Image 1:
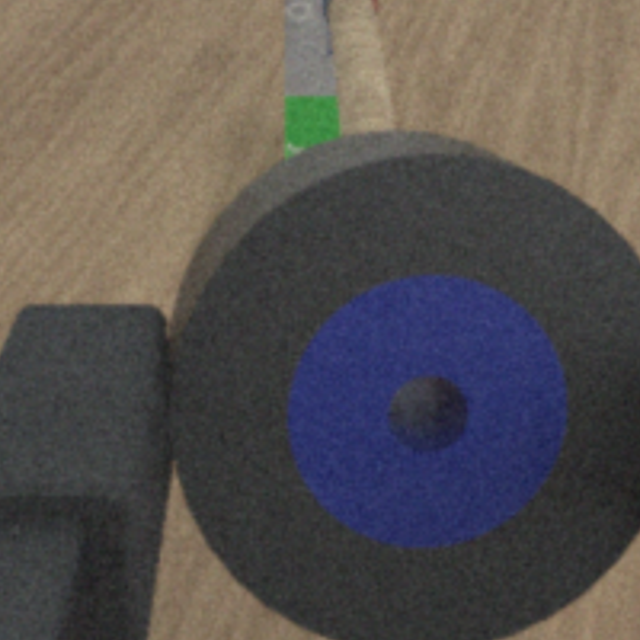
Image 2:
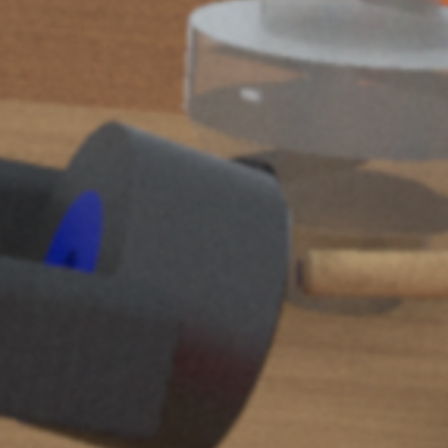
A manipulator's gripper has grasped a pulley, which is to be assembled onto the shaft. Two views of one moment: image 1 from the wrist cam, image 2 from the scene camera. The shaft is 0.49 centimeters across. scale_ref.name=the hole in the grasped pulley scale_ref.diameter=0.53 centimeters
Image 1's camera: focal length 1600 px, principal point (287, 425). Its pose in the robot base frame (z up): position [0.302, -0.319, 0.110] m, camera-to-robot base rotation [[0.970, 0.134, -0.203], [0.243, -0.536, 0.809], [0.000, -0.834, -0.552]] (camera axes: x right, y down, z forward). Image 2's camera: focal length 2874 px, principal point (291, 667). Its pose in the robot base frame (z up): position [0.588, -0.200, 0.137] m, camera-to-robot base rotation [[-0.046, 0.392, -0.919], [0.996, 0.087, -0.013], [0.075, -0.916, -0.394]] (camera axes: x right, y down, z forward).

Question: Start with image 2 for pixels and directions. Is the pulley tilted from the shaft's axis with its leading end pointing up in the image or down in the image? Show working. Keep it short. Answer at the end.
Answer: Leading end at (224, 325)
10 mm back along its center line: (141, 297)
If it were straight, that would be at (134, 324)
The difference has a component of 26.4 px up in the image
At about 9.28 px/mm, that's 26.4 / 9.28 = 2.8 mm
Its rear end leans asin(2.8 / 10) = 16° that way, so its leading end points down in the image
=> Down
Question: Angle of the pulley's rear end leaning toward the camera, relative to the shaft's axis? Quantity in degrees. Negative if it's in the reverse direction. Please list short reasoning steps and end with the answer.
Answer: If it were straight, the pulley would be seen about 78° from end-on
It's seen about 70° from end-on
Its rear end leans 78 - 70 = 8° toward the camera, so its leading end points away from the camera
=> +8
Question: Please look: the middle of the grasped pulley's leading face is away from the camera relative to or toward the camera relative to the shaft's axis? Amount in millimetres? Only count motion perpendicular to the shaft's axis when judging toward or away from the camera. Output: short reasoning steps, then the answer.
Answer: Image 2: leading end at (224, 325), shaft at (299, 272)
Image 1: leading end at (389, 352), shaft at (382, 235)
Let g be the gap along the axis, d the offset away from image 2's camera, and s the offset downward in image 2
s ≈ 5.8 mm
In image 2 it looks 8.2 mm out along the axis: 0.97 g + 0.23 d = 8.2
In image 1 it looks -0.7 mm across the axis (right is positive): -0.99 d + 0.13 s = -0.7
Solving: g = 8.1 mm, d = 1.5 mm
=> 1.5 mm away
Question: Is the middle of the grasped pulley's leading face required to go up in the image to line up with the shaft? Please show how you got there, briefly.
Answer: Leading end at (224, 325), shaft at (299, 272)
Gap along the axis ≈ 8.1 mm
Pushed straight on, it lands at (295, 325)
Its miss has a component of 53.0 px down in the image
Scale that way ≈ 9.17 px/mm
Offset = 53.0 / 9.17 = 5.8 mm
=> Yes
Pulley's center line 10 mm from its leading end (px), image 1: (408, 382)
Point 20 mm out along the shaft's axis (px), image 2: (119, 270)
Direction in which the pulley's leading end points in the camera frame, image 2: [0.89, 0.25, 0.39]
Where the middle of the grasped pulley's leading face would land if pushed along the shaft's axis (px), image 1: (382, 301)
